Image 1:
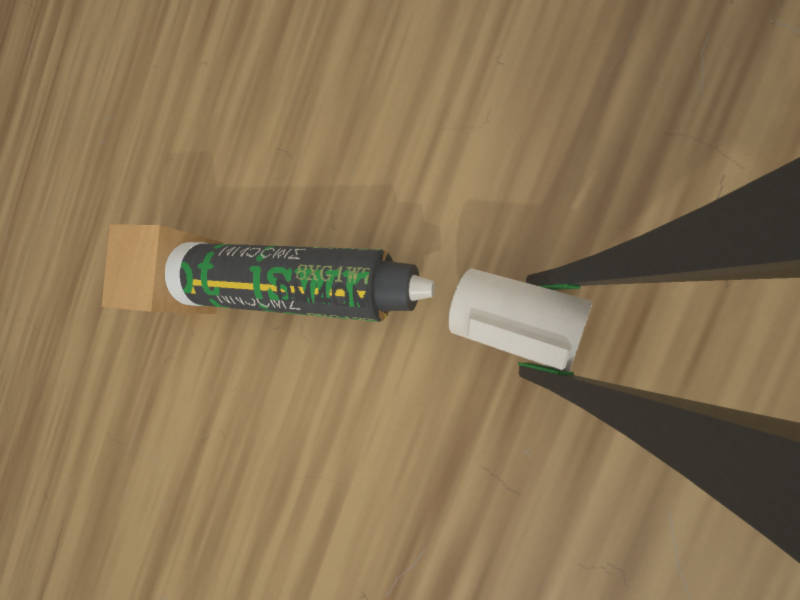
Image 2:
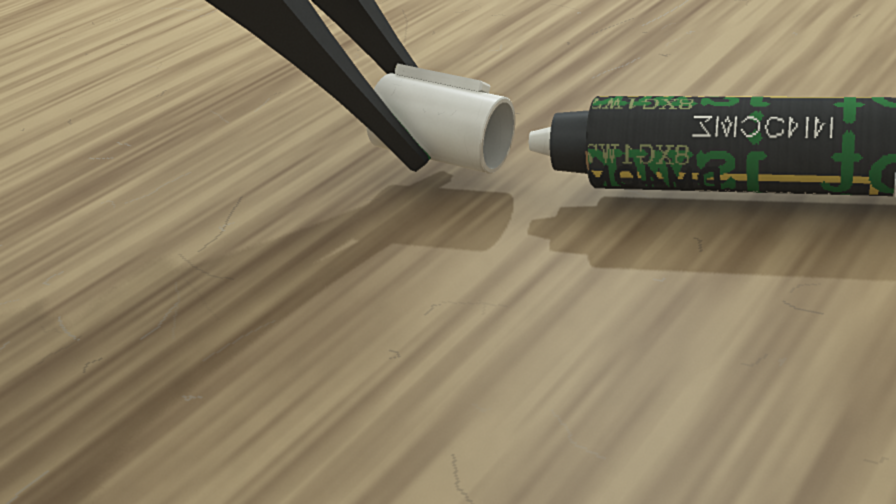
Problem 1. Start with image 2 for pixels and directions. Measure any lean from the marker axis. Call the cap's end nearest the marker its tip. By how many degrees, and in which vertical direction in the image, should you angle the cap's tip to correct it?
11° up

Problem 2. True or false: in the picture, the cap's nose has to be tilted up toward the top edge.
True

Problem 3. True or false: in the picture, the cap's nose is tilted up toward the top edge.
False

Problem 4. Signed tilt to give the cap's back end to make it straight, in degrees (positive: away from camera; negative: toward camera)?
-10°

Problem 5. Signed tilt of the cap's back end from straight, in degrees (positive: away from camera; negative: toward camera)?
+10°

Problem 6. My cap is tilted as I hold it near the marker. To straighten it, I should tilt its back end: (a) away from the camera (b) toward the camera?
b

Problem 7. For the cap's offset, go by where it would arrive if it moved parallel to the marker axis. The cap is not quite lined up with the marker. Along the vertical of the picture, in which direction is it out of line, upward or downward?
Upward

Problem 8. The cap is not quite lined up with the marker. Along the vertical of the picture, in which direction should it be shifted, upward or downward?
Downward

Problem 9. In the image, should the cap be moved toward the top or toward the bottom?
Bottom

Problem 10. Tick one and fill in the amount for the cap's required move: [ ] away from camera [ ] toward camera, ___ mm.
Toward camera, 2.4 mm

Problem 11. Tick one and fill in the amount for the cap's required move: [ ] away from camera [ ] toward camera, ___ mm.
Toward camera, 2.4 mm

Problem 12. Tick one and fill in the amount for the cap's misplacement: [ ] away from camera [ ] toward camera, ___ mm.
Away from camera, 2.4 mm
